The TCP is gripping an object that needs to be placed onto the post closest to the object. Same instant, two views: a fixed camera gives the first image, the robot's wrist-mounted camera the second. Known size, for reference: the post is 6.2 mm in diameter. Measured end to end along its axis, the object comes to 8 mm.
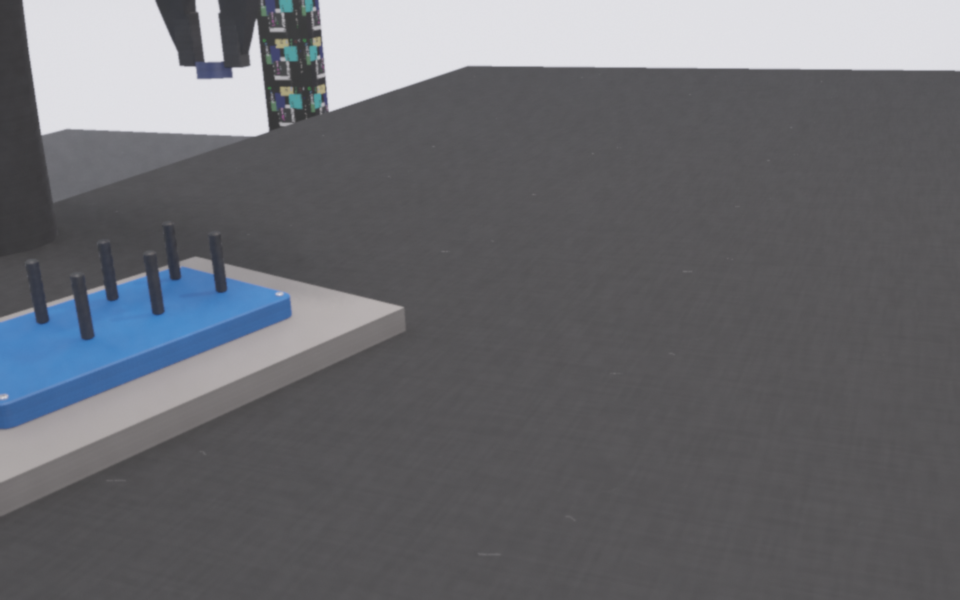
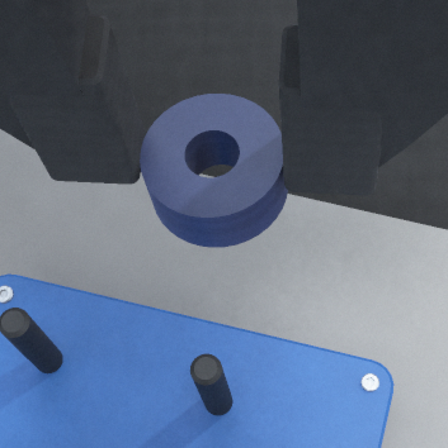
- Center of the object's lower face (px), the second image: (220, 187)
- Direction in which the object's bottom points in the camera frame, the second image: [0.04, 0.46, 0.89]
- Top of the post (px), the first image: (214, 232)
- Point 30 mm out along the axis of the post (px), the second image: (189, 326)
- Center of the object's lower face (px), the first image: (215, 78)
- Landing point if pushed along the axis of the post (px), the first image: (233, 231)
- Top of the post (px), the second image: (205, 368)
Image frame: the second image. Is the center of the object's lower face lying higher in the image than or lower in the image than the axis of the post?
Higher
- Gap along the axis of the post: 77 mm
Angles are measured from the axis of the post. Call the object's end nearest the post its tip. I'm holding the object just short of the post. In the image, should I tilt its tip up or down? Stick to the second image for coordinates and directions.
Up
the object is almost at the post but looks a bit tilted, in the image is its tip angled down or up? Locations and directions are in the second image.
its tip is angled down.
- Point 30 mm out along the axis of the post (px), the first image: (206, 175)
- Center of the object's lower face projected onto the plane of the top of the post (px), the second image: (251, 343)
